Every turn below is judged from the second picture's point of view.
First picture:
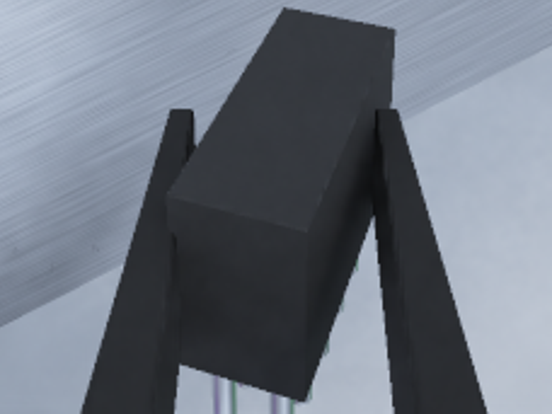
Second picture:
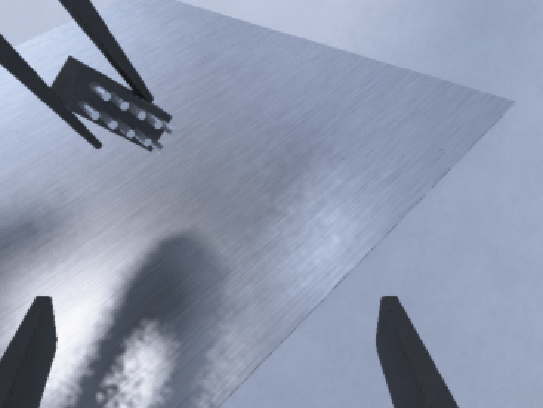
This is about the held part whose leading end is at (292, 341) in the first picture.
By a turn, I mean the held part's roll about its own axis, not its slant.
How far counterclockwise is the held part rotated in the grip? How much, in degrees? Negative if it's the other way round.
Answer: 19
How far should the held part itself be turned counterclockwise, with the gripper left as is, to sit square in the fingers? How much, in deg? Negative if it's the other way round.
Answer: -19
